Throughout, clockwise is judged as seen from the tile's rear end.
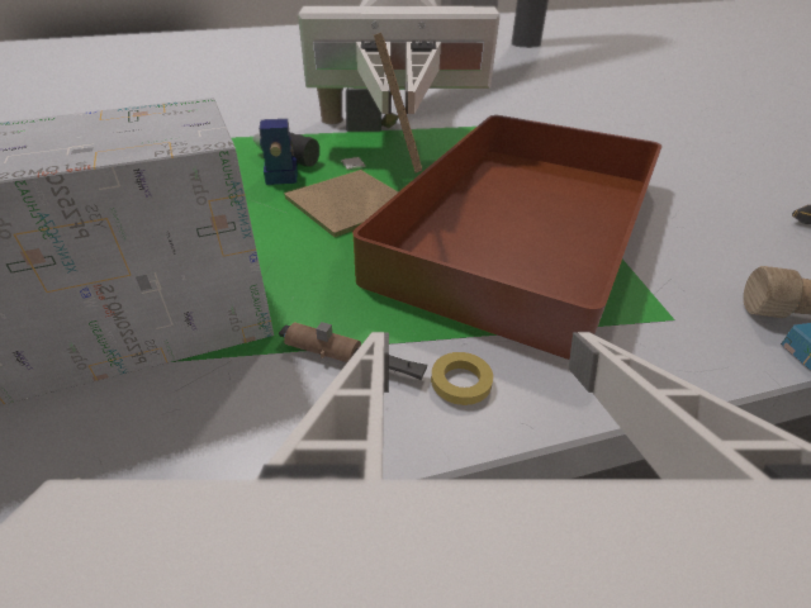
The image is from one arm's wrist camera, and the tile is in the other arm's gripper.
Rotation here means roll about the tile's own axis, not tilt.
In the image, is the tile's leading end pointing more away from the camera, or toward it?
Toward

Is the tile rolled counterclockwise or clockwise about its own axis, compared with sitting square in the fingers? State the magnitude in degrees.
Clockwise, 19°

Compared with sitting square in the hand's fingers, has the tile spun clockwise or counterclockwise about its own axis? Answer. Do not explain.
Clockwise
